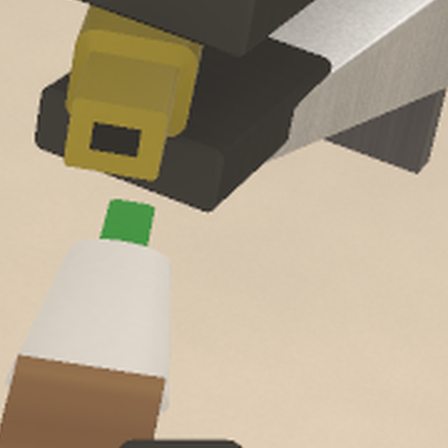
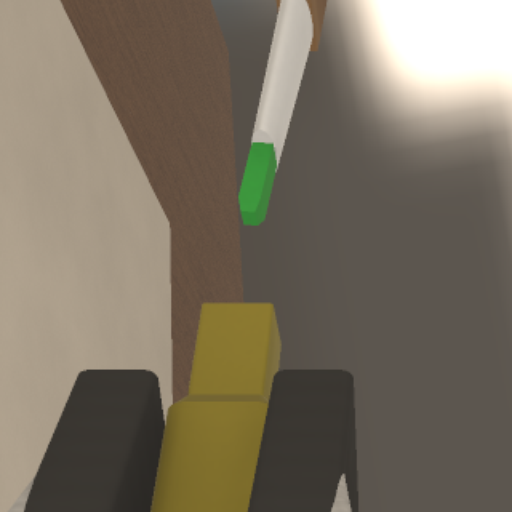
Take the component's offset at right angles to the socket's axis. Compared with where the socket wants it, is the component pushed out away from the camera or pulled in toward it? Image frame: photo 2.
Pulled in

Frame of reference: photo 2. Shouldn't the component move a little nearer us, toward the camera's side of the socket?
No

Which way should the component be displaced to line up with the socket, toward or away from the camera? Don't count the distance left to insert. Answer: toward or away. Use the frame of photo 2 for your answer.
away

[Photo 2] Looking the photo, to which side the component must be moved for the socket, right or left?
Right

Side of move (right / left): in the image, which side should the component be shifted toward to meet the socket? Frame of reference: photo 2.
Right

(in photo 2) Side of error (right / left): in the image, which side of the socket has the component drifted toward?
Left

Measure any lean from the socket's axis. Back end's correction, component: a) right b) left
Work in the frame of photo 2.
b

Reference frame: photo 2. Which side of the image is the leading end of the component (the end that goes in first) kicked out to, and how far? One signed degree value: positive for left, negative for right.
5°
